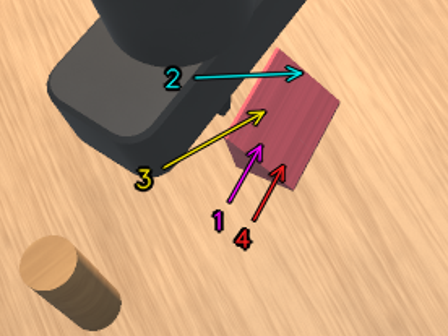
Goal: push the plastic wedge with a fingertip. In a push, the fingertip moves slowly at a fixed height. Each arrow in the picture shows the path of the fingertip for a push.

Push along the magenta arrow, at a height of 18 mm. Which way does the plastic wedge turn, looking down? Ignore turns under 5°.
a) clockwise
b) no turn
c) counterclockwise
b

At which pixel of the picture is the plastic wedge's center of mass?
[277, 120]

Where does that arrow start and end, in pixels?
From [229, 201] to [260, 146]
